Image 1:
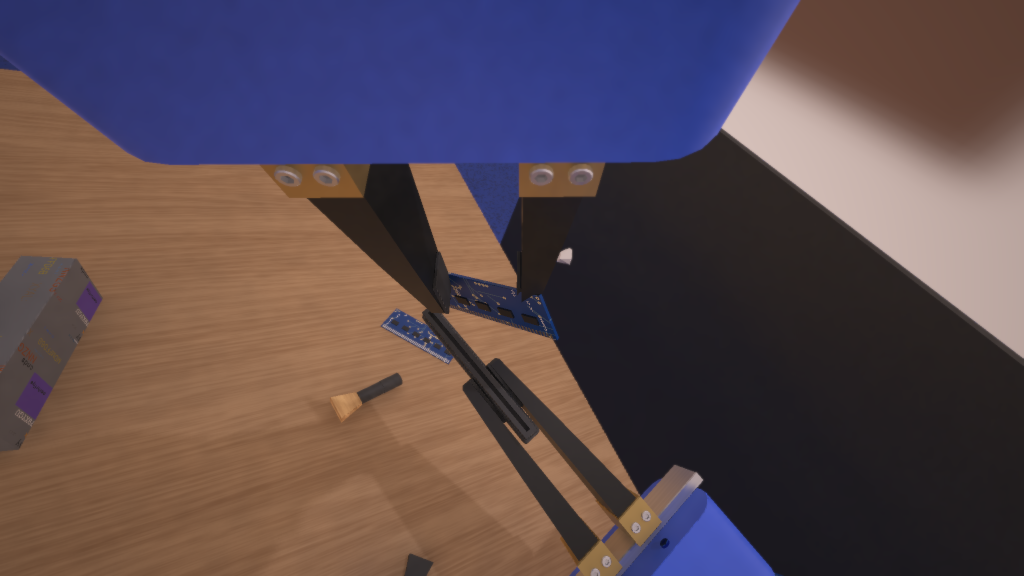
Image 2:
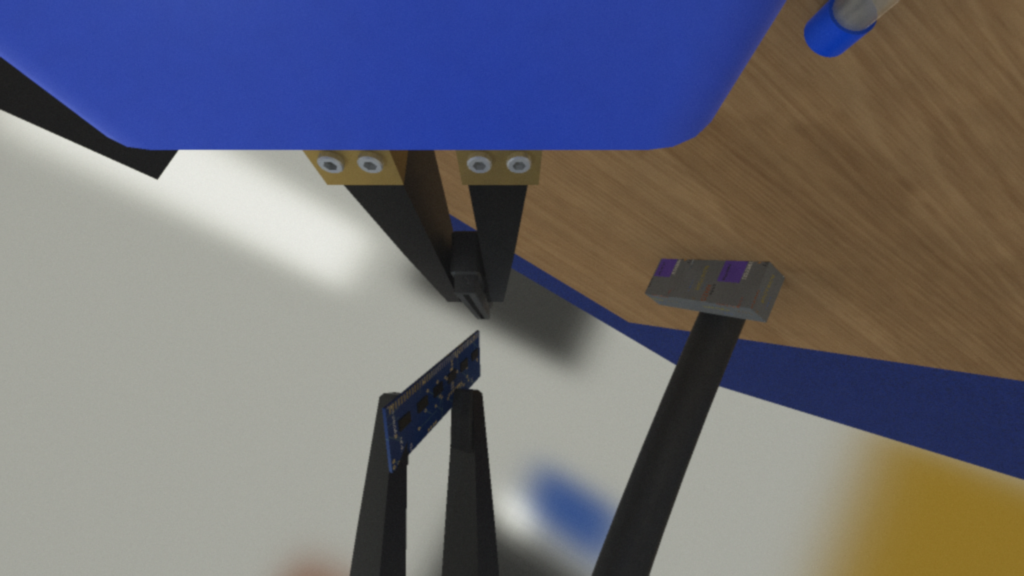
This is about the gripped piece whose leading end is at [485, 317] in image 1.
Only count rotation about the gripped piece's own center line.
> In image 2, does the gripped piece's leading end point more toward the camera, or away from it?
Toward
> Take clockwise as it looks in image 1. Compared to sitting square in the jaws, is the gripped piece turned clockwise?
Yes
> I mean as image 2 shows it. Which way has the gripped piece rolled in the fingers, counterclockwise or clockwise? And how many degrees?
Counterclockwise, 31°
